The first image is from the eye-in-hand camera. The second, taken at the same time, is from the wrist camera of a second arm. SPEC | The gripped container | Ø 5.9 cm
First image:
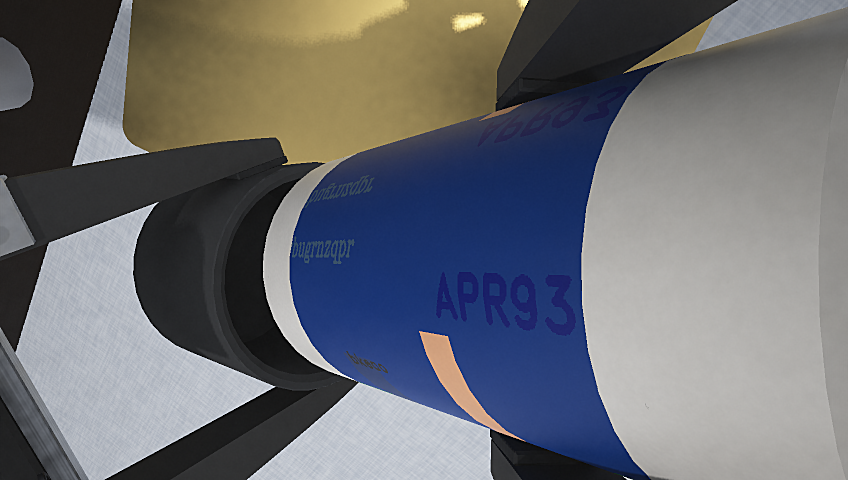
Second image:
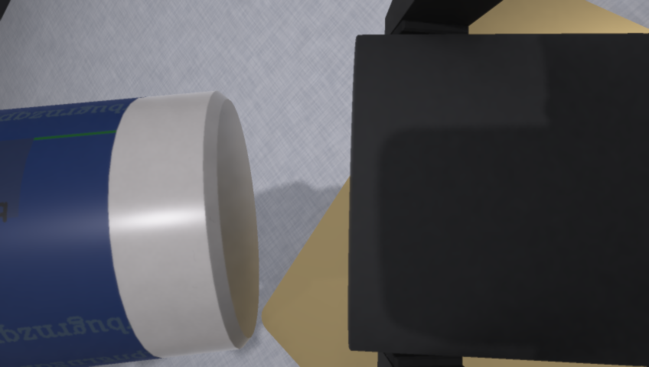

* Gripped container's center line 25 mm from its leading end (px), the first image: (418, 266)

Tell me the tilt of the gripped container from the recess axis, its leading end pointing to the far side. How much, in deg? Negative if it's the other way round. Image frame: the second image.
7.0
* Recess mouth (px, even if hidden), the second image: (353, 191)
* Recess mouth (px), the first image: (321, 276)
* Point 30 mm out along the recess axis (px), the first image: (385, 285)
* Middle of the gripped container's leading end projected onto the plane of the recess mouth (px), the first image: (311, 259)

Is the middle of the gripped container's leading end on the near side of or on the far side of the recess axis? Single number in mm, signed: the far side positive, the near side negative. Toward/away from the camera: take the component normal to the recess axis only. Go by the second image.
-1

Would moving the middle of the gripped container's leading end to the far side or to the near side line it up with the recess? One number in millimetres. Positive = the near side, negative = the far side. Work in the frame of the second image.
-1
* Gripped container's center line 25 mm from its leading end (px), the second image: (135, 227)
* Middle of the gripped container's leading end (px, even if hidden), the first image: (366, 265)
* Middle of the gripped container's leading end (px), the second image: (242, 216)
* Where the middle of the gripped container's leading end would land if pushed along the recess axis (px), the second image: (352, 219)

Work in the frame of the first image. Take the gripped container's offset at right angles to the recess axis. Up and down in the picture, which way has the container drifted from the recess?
Up

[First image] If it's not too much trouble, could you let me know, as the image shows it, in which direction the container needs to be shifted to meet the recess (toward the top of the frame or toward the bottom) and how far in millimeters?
Toward the bottom of the frame, 5 mm

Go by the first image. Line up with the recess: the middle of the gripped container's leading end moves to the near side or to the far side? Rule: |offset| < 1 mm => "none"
Far side

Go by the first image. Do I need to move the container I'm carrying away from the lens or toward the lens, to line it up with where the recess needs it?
I need to move it away from the lens.
